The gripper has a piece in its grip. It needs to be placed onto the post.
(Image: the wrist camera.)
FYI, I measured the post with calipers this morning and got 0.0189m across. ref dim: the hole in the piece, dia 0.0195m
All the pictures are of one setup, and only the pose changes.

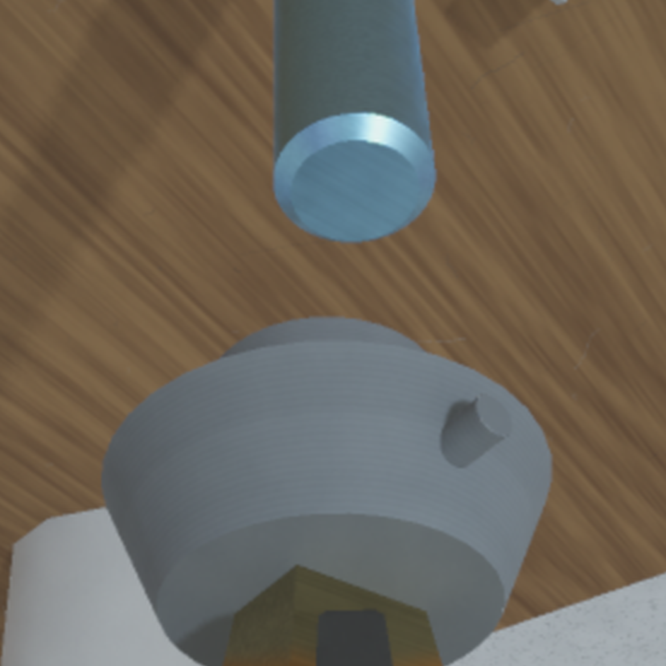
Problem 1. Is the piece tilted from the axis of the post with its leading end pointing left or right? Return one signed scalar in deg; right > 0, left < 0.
0.0

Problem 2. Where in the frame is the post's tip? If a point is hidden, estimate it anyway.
[355, 192]

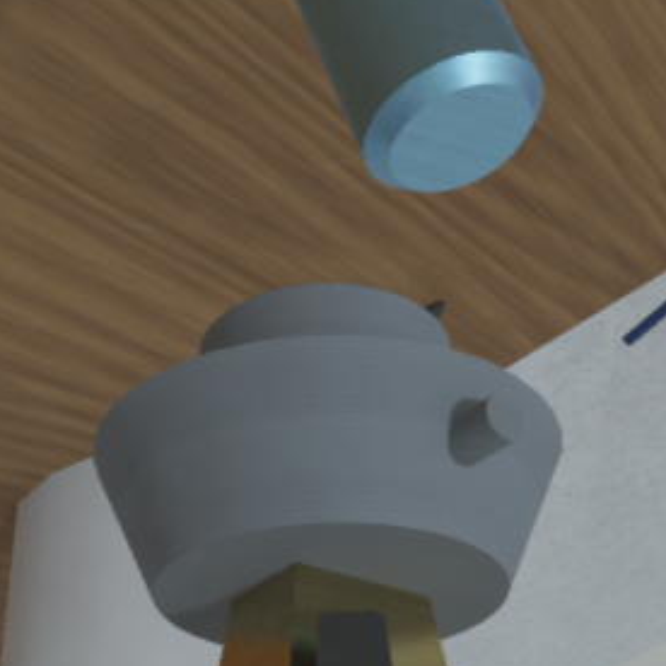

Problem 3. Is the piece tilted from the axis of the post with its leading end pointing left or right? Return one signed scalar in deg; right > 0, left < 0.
15.6

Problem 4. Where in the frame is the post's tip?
[460, 140]

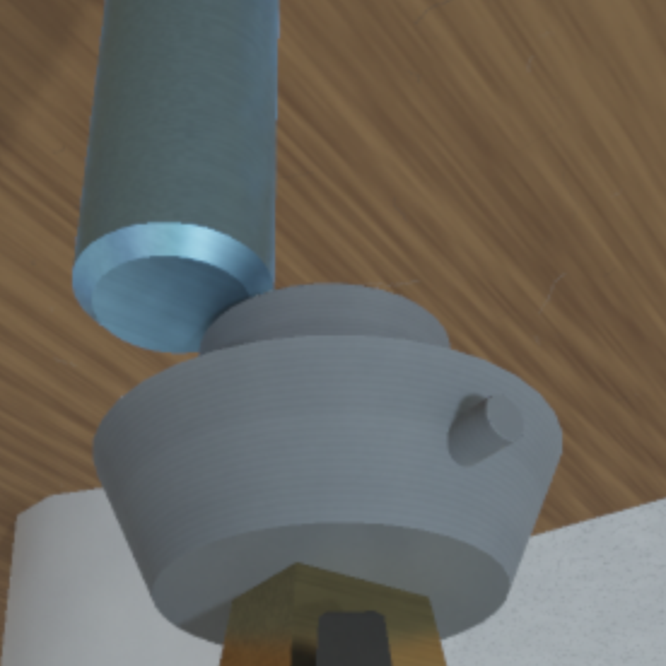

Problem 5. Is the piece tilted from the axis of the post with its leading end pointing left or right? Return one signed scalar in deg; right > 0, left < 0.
-1.0

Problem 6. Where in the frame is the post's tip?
[172, 306]

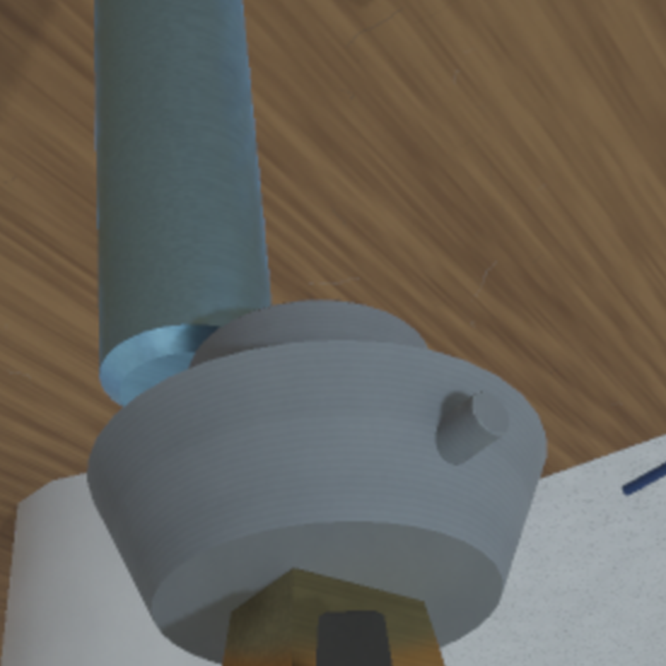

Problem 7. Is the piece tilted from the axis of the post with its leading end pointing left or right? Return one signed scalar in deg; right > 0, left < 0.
1.7

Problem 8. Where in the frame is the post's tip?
[190, 391]

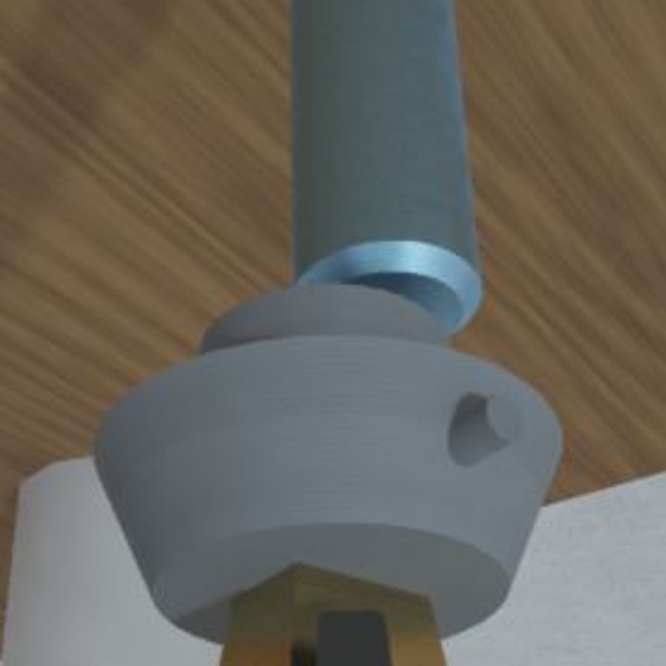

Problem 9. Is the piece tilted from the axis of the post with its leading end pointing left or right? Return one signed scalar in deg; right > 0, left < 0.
0.0

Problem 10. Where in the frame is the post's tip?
[388, 316]

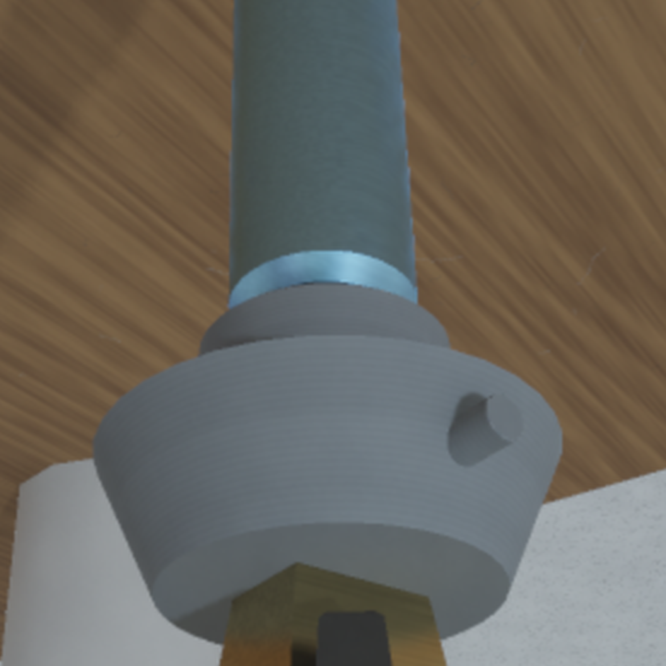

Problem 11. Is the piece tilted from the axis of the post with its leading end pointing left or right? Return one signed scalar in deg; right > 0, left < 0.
0.0

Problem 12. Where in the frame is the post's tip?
[323, 325]

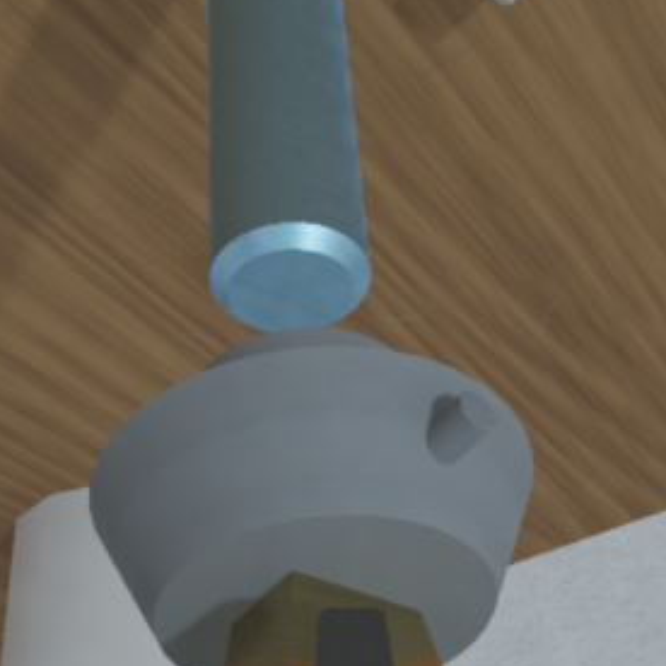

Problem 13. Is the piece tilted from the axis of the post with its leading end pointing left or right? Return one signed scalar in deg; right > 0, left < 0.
-2.2

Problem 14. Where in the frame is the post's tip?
[291, 293]

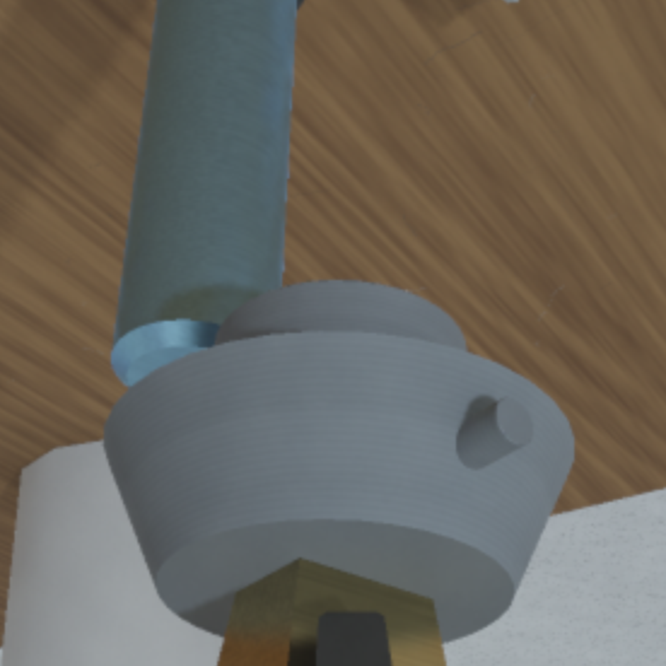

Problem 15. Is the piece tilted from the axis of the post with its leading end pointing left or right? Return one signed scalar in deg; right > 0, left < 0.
0.0

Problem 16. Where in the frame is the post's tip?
[193, 382]
